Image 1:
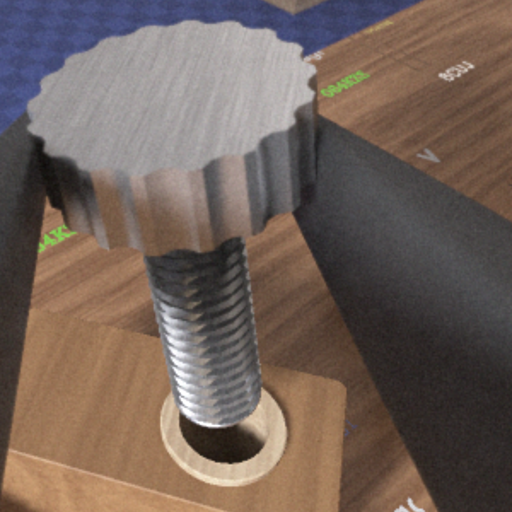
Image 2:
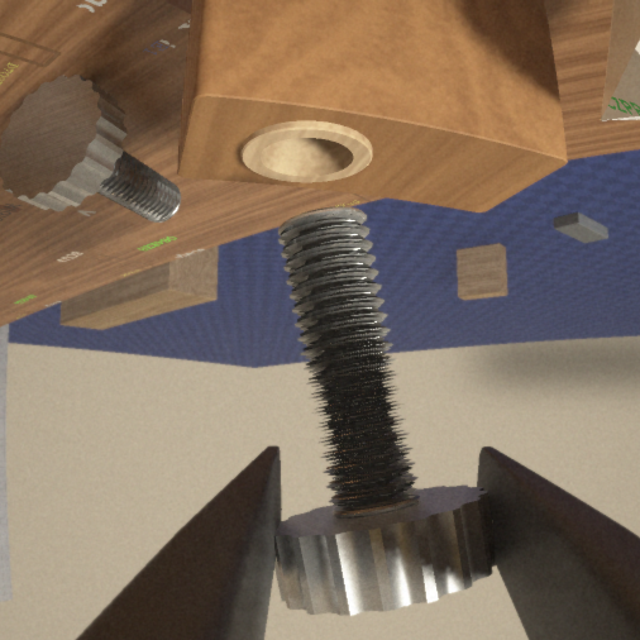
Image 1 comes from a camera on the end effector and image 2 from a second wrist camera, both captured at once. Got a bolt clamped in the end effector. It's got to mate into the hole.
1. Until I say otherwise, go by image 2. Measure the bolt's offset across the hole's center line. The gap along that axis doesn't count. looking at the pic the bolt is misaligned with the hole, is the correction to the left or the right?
to the left
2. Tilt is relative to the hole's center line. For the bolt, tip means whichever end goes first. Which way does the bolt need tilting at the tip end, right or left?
Right
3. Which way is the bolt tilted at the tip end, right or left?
Left
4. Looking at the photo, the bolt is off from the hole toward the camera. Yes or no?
Yes
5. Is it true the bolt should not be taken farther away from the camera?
No
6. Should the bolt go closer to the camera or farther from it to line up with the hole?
Farther
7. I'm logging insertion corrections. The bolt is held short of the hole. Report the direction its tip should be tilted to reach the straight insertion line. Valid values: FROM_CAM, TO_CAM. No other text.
FROM_CAM
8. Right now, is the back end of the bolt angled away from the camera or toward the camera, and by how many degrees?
Away from the camera, 2 degrees
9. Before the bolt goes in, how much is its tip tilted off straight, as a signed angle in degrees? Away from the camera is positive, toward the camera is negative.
-2°
